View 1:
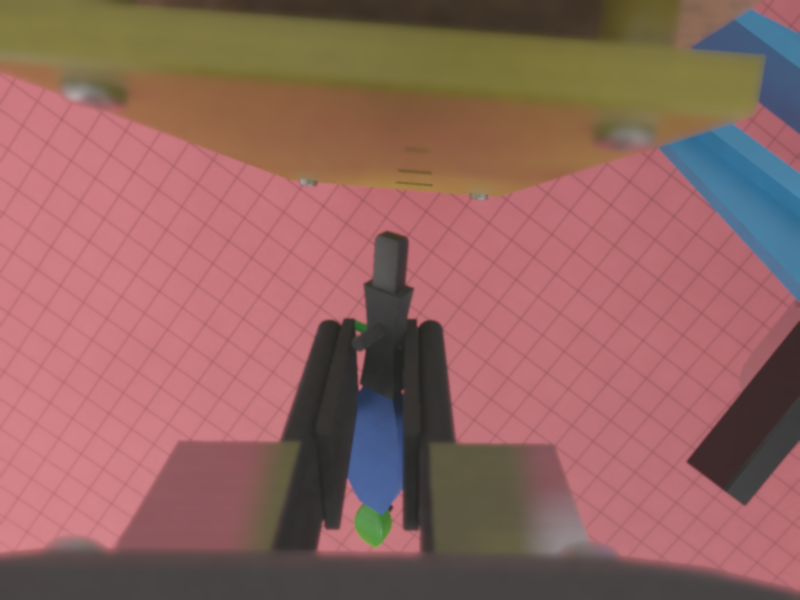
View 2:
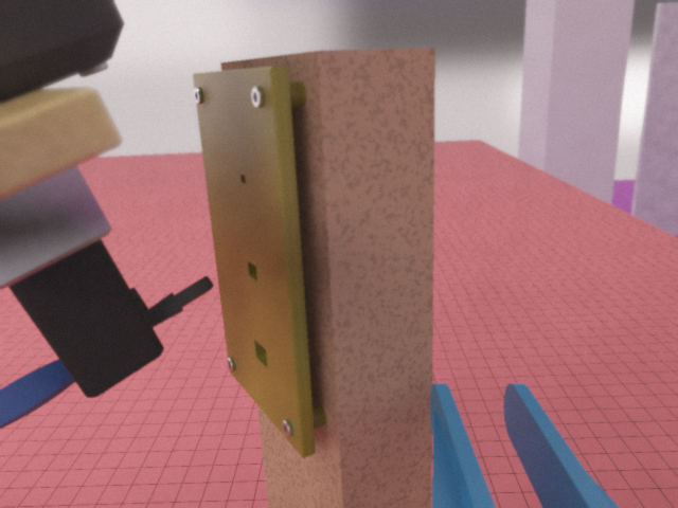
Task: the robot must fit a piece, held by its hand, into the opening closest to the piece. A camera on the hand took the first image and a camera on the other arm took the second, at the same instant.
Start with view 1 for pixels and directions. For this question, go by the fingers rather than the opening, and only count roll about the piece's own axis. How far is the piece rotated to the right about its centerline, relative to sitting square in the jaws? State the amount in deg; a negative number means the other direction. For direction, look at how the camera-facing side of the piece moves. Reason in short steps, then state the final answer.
Across its tip, its midline runs from (381, 232) to (402, 238)
Square in the fingers, that would run from (379, 234) to (404, 236)
So it's rolled about 32° to the left
So: -32
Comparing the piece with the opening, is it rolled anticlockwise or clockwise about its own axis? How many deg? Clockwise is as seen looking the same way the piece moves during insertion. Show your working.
Across its tip, its midline runs from (381, 232) to (402, 238)
Matched to the opening, that would run from (379, 234) to (404, 236)
So it's rolled about 30° anticlockwise
So: anticlockwise, 30°
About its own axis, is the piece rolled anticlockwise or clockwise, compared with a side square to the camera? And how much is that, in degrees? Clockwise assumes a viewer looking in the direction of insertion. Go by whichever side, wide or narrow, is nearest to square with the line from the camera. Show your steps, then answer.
Across its tip, its midline runs from (381, 232) to (402, 238)
Square to the camera, that would run from (379, 234) to (404, 236)
So it's rolled about 32° anticlockwise
So: anticlockwise, 32°
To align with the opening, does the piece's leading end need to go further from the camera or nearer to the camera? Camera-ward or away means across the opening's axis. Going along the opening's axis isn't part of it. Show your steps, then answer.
View 1: tip at (392, 235), opening at (415, 171)
View 2: tip at (210, 281), opening at (252, 271)
Let g be the gap along the axis, d the offset away from view 1's camera, and s the offset to the right in view 1
s ≈ -2.7 mm
In view 1 it looks 9.8 mm out along the axis: 0.99 g + 0.1 d = 9.8
In view 2 it looks 0.2 mm across the axis (down is positive): 0.93 d + 0.37 s = 0.2
Solving: g = 9.8 mm, d = 1.3 mm
So: nearer
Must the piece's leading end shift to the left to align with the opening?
no
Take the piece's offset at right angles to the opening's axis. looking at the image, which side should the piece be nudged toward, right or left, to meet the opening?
right
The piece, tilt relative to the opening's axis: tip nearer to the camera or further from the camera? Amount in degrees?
nearer, 20°
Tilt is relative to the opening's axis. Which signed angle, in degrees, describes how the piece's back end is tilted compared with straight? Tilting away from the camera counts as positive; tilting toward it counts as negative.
+20°
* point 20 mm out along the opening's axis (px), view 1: (404, 303)
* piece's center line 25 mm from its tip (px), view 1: (383, 366)
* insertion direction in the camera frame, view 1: [0.08, -0.99, -0.14]
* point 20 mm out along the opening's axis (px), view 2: (169, 290)
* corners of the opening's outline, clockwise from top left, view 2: (247, 260), (256, 266), (257, 281), (249, 275)
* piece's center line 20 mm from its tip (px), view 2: (133, 329)
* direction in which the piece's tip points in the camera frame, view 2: [0.78, -0.52, 0.34]
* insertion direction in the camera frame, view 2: [0.85, -0.20, 0.48]
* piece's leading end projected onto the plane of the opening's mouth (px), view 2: (248, 272)
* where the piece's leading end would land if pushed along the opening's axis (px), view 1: (397, 171)
